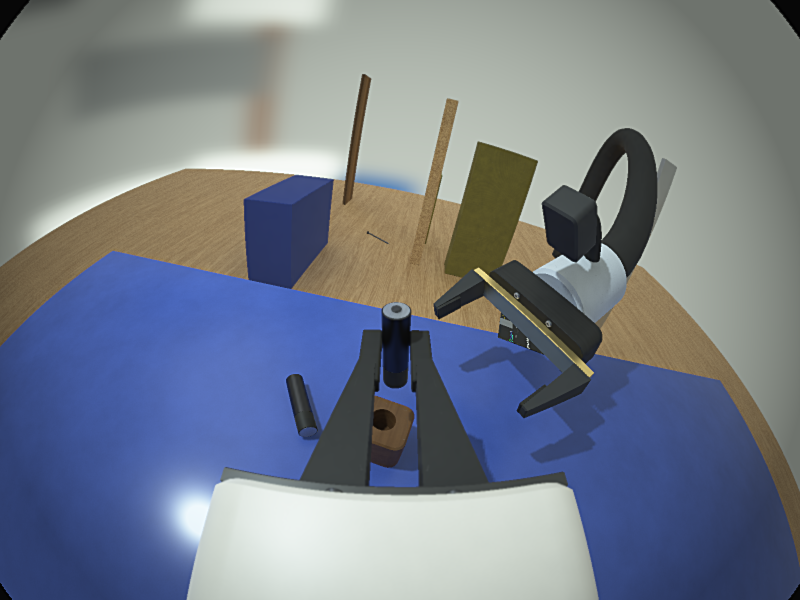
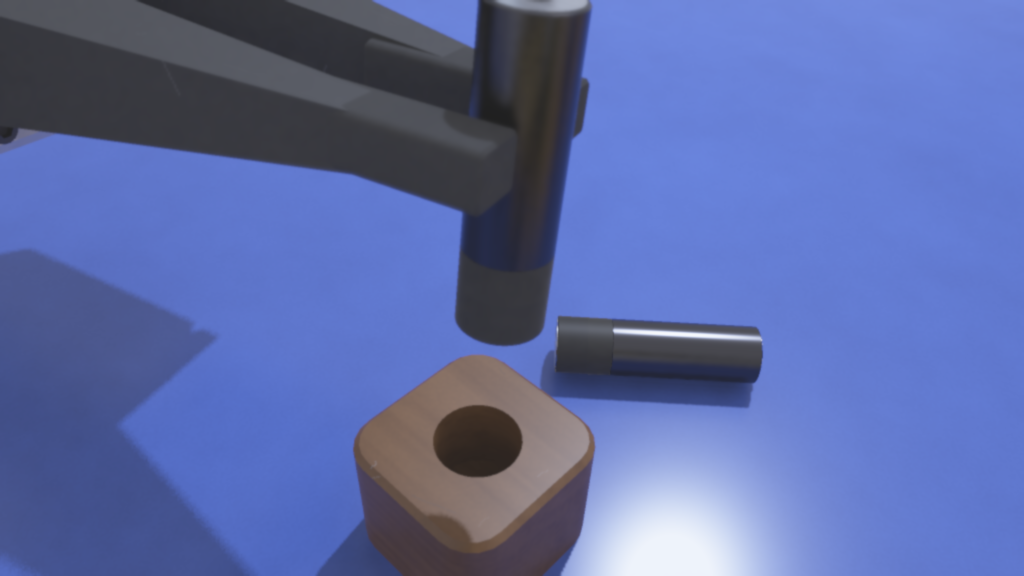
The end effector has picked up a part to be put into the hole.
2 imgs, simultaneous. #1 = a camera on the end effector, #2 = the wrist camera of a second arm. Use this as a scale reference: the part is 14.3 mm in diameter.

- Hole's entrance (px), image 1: (383, 419)
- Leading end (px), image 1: (395, 379)
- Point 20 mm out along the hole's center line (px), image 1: (387, 402)
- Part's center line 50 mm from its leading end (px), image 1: (396, 310)
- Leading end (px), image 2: (499, 320)
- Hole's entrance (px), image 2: (477, 439)
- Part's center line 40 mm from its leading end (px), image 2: (527, 74)
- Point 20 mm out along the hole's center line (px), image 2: (477, 369)
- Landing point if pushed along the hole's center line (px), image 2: (496, 456)
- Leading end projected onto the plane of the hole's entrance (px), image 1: (386, 413)
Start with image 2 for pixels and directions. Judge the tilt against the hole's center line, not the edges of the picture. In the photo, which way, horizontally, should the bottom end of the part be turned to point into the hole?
Right
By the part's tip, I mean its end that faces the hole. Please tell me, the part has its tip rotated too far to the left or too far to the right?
Too far to the left.
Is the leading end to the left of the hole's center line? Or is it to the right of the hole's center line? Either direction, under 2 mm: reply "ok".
Right
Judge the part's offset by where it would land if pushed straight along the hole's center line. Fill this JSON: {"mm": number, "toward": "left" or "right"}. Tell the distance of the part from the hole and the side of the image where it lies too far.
{"mm": 3, "toward": "right"}
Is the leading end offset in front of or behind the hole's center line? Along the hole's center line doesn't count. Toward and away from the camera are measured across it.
In front
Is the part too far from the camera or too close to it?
Too close to the camera, by 4 mm.
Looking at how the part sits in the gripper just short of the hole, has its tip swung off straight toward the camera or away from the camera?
Its tip has swung 8.4° toward the camera.
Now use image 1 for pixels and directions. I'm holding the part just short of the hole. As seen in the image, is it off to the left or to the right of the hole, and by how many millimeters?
To the right, 1 mm
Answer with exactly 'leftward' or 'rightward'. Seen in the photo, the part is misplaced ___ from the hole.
rightward
